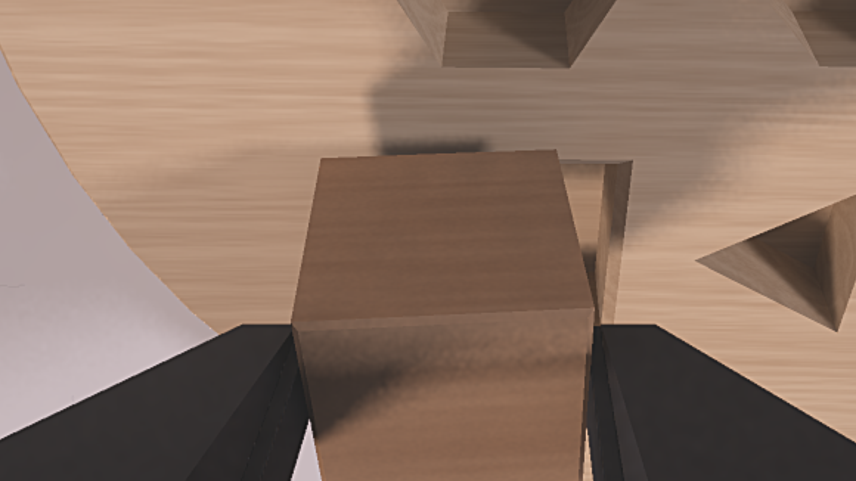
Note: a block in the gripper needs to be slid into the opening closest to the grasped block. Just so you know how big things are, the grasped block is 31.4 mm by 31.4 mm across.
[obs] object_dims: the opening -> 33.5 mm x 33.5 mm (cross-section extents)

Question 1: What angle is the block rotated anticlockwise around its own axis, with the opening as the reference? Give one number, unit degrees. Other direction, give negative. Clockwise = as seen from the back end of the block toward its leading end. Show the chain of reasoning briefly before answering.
Across its leading end, its midline runs from (340, 253) to (548, 245)
Matched to the opening, that would run from (340, 253) to (548, 245)
So it's rolled about 0°
Answer: 0

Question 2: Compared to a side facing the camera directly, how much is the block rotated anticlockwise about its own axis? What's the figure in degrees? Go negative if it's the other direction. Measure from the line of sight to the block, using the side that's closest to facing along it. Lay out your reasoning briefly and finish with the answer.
Across its leading end, its midline runs from (340, 253) to (548, 245)
Square to the camera, that would run from (340, 252) to (547, 246)
So it's rolled about 1° anticlockwise
Answer: 1

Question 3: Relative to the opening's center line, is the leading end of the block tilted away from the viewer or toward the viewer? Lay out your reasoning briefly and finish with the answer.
If it were straight, the block would be seen about 38° from end-on
It's seen about 33° from end-on
Its back end leans 38 - 33 = 5° toward the viewer, so its leading end points away from the viewer
Answer: Away

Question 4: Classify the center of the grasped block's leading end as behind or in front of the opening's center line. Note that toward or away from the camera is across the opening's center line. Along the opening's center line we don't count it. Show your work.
Leading end at (445, 249), opening at (504, 259)
Gap along the axis ≈ 9.9 mm
Pushed straight in, it lands at (448, 209)
Its miss has a component of 47.2 px toward the viewer
Scale that way ≈ 5.12 px/mm
Offset = 47.2 / 5.12 = 9.2 mm
Answer: In front
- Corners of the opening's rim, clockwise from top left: (391, 169), (619, 171), (601, 335), (407, 334)
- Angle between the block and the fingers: 8°
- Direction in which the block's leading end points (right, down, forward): [-0.07, -0.63, 0.78]
